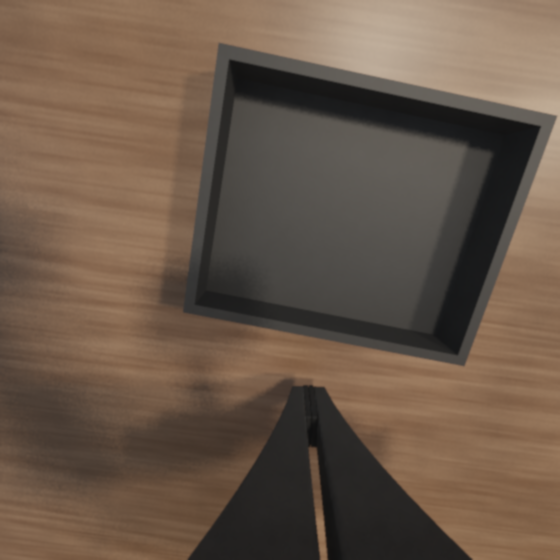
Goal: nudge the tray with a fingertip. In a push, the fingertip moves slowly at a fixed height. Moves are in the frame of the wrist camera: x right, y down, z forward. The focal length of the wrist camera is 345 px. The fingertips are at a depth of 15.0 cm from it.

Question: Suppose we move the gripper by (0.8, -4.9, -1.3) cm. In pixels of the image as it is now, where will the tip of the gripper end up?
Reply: (331, 284)

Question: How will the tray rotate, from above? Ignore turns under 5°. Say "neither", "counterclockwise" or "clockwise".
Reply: neither
